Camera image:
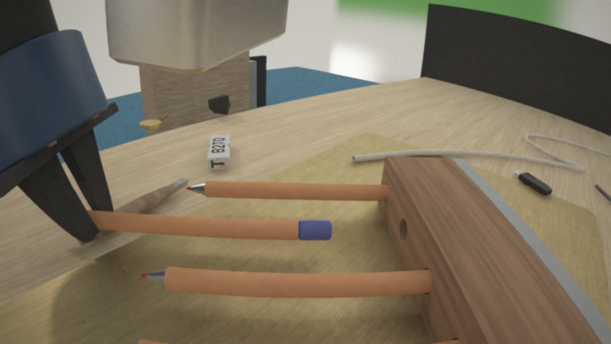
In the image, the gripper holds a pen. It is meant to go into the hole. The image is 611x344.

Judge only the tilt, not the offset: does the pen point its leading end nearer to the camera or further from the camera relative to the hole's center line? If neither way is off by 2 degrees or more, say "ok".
ok
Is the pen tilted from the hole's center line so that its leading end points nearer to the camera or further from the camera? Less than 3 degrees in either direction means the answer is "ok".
ok
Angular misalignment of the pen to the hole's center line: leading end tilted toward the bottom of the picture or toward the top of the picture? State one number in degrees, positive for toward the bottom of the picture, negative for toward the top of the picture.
0
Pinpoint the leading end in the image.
(330, 230)
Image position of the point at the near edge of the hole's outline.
(407, 229)
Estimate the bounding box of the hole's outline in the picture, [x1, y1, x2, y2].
[399, 218, 407, 240]
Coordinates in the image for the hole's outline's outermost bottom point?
(403, 240)
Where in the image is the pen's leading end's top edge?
(331, 222)
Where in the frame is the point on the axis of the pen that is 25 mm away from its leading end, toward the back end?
(273, 229)
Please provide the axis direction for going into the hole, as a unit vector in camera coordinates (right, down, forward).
[1.00, 0.02, 0.05]
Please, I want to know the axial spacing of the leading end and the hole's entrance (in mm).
34 mm
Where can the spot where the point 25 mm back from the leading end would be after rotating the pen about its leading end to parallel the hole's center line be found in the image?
(273, 229)
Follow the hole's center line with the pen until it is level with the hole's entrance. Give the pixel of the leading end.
(403, 229)
